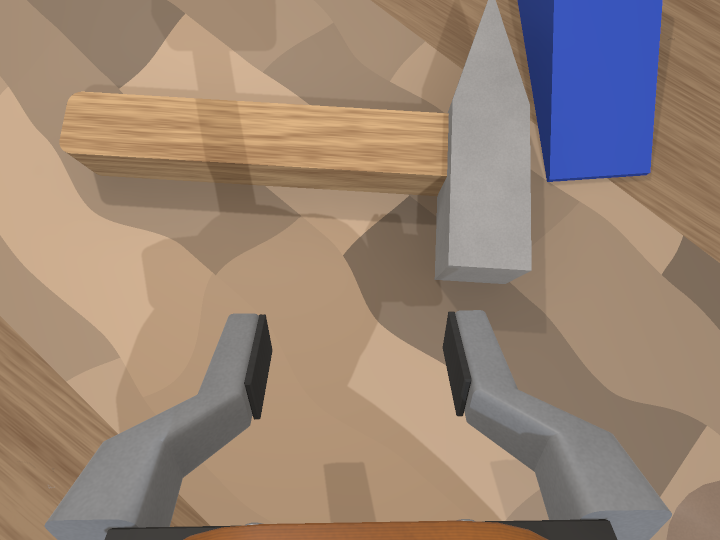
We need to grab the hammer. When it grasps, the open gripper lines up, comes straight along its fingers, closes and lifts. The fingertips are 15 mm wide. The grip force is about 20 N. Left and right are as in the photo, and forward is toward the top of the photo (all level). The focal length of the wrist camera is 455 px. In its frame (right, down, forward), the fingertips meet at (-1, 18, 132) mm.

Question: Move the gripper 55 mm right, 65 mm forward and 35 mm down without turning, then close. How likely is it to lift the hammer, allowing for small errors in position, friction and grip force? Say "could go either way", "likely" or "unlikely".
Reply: likely

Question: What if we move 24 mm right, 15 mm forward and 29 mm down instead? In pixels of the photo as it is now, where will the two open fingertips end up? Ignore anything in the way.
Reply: (353, 296) and (494, 294)

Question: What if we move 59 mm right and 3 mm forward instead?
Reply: (470, 322) and (644, 320)

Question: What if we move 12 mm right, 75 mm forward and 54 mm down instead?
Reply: (326, 167) and (442, 166)
